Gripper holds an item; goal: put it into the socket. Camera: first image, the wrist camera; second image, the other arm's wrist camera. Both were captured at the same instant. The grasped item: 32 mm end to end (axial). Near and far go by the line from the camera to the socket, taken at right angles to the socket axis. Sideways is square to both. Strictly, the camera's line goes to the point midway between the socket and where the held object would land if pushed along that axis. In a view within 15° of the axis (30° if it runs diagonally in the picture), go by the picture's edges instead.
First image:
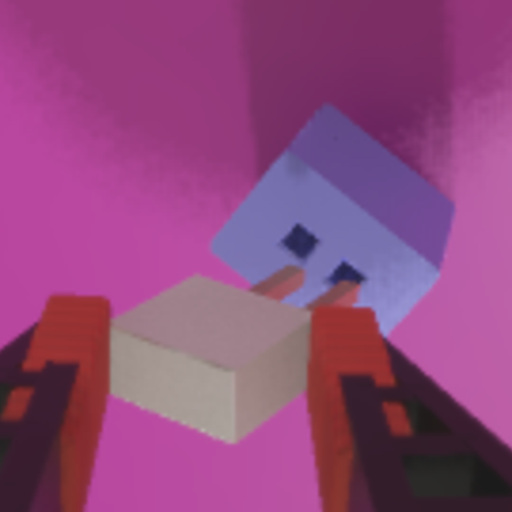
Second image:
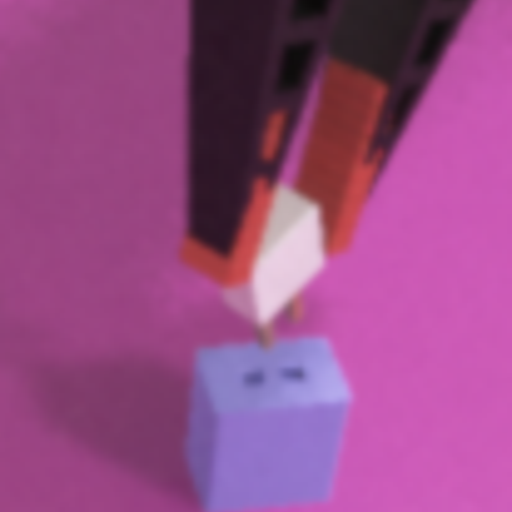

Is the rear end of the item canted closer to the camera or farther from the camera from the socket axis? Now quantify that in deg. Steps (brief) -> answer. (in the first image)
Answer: Tip at [323, 282]
30 mm back along its center line: [178, 376]
If it were straight, that would be at [268, 390]
The difference has a component of 38.8 px farther from the camera
At about 8.03 px/mm, that's 38.8 / 8.03 = 4.8 mm
Its rear end leans asin(4.8 / 30) = 9° that way, so its tip points closer to the camera
=> farther, 9°

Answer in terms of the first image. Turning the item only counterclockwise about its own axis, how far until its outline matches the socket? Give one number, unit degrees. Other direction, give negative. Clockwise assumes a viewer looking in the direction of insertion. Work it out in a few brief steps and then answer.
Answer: Across its tip, its midline runs from [322, 291] to [323, 274]
Matched to the socket, that would run from [318, 288] to [328, 277]
So it's rolled about 34° counterclockwise
=> -34

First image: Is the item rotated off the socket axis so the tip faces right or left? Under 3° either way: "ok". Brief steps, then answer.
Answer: Tip at [323, 282]
30 mm back along its center line: [178, 376]
If it were straight, that would be at [268, 390]
The difference has a component of 86.9 px left
At about 9.52 px/mm, that's 86.9 / 9.52 = 9.1 mm
Its rear end leans asin(9.1 / 30) = 18° that way, so its tip points right
=> right

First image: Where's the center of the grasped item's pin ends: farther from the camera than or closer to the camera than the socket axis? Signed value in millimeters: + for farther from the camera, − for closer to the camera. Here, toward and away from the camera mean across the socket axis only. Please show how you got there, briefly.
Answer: The first image: tip at [323, 282], socket at [322, 261]
The second image: tip at [280, 330], socket at [272, 374]
Let g be the gap along the axis, d the offset away from the first image's camera, and s the offset to the right in the first image
s ≈ 1.4 mm
In the first image it looks 2.4 mm out along the axis: 0.4 g + 0.91 d - 0.01 s = 2.4
In the second image it looks 8.4 mm out along the axis: 0.76 g - 0.55 d + 0.35 s = 8.4
Solving: g = 9.4 mm, d = -1.5 mm
=> -1.5

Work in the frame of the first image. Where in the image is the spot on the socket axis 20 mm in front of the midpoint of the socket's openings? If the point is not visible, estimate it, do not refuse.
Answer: [290, 321]

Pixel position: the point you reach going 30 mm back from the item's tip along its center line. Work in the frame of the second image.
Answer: [266, 233]

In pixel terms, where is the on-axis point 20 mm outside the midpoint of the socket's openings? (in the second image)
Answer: [284, 292]

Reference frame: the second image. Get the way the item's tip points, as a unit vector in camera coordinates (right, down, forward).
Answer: [0.18, 0.42, 0.89]

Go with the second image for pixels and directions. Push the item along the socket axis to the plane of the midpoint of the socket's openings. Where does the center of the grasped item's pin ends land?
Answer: [275, 367]

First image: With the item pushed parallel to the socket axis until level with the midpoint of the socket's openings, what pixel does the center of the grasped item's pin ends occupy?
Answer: [336, 256]

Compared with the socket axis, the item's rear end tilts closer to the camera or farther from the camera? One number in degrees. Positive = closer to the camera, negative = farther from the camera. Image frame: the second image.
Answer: 18

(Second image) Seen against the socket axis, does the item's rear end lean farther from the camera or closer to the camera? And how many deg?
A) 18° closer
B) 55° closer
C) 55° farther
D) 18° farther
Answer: A
